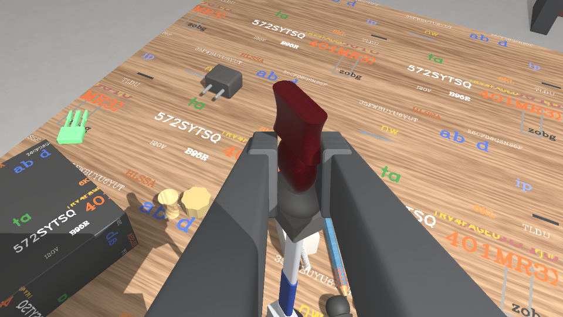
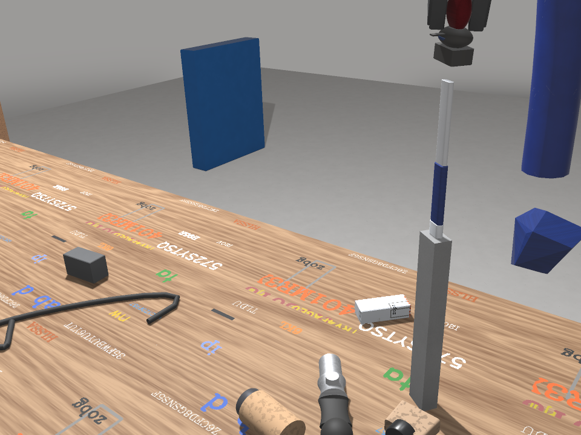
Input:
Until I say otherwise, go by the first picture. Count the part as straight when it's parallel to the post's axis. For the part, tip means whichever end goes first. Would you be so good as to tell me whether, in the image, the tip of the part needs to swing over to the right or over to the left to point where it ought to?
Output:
It needs to swing 3° over to the left.
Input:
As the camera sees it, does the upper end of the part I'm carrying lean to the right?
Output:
No
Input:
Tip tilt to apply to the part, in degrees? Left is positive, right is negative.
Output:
+3°
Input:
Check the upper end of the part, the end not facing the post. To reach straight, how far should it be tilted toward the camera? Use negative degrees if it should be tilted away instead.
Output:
4°
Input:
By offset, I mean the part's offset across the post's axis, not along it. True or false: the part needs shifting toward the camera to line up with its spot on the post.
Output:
False
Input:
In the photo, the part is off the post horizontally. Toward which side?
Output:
The left side
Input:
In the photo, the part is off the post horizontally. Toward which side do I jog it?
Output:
The right side
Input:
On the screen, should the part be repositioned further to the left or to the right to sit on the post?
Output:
It should be repositioned further to the right.
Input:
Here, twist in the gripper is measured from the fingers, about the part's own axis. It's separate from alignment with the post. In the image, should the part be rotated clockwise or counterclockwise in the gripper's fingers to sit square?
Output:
clockwise
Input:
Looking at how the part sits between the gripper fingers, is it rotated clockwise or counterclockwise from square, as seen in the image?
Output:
Counterclockwise
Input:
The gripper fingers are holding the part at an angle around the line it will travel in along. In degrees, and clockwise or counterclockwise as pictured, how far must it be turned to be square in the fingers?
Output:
30 degrees, clockwise
